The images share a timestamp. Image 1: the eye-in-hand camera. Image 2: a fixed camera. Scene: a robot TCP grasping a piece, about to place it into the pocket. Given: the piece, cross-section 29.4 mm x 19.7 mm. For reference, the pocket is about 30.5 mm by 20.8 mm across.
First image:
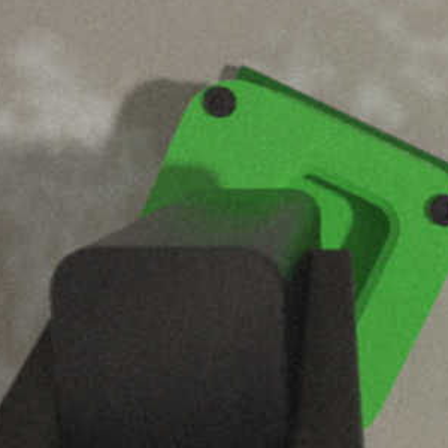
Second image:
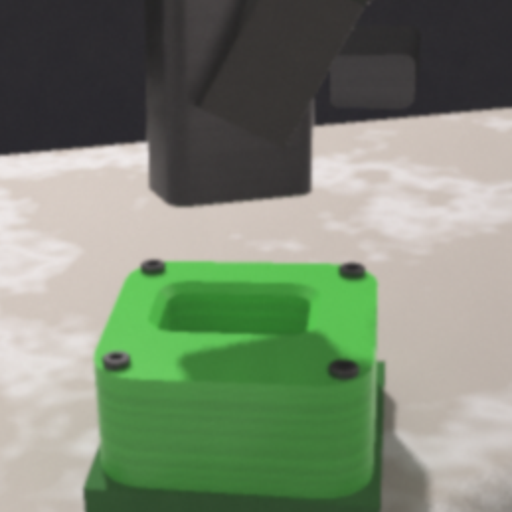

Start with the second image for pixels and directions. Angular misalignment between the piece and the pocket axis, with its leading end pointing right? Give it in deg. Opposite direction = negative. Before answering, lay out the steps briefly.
Leading end at [228, 190]
30 mm back along its center line: [228, 39]
If it were straight, that would be at [224, 43]
The difference has a component of 4.1 px right
At about 5.3 px/mm, that's 4.1 / 5.3 = 0.8 mm
Its back end leans asin(0.8 / 30) = 2° that way, so its leading end points left
Final answer: -2

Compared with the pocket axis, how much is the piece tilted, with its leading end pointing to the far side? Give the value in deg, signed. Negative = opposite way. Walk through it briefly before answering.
If it were straight, the piece would be seen about 69° from end-on
It's seen about 75° from end-on
Its back end leans 75 - 69 = 6° to the far side, so its leading end points to the near side
Final answer: -6

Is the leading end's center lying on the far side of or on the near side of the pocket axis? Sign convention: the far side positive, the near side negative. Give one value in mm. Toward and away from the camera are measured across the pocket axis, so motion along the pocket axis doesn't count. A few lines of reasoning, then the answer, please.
The second image: leading end at [228, 190], pocket at [234, 306]
The first image: leading end at [252, 290], pocket at [309, 266]
Let g be the gap along the axis, d the offset away from the second image's camera, and s the offset to the right in the second image
s ≈ -0.4 mm
In the second image it looks 23.2 mm out along the axis: 0.9 g + 0.44 d = 23.2
In the first image it looks -3.0 mm across the axis (down is positive): 0.87 d + 0.49 s = -3.0
Solving: g = 27.4 mm, d = -3.2 mm
Final answer: -3.2

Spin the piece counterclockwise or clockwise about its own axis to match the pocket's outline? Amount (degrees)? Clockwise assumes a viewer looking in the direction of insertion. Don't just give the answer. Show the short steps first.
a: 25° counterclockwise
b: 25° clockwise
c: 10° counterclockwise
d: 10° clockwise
Across its leading end, its midline runs from [157, 197] to [299, 183]
Matched to the pocket, that would run from [155, 189] to [304, 191]
So it's rolled about 25° counterclockwise
Final answer: b
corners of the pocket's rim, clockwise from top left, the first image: [293, 166], [397, 216], [326, 365], [225, 314]
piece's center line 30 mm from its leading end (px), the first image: [200, 371]
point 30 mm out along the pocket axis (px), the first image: [268, 304]
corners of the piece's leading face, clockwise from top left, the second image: [144, 185], [281, 172], [318, 194], [171, 209]
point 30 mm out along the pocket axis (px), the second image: [230, 172]
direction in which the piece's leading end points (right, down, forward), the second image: [0.06, 0.95, 0.31]
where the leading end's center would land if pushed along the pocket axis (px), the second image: [232, 313]
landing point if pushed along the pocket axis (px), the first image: [294, 259]

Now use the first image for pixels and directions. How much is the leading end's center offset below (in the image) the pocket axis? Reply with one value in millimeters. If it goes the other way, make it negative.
-1.4

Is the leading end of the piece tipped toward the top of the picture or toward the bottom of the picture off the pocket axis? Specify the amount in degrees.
up, 3°

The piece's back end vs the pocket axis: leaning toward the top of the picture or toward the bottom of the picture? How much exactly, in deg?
down, 3°

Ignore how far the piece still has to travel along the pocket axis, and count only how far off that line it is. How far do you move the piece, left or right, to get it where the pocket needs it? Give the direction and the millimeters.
2.9 mm right

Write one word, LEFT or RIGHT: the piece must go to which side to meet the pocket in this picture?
RIGHT
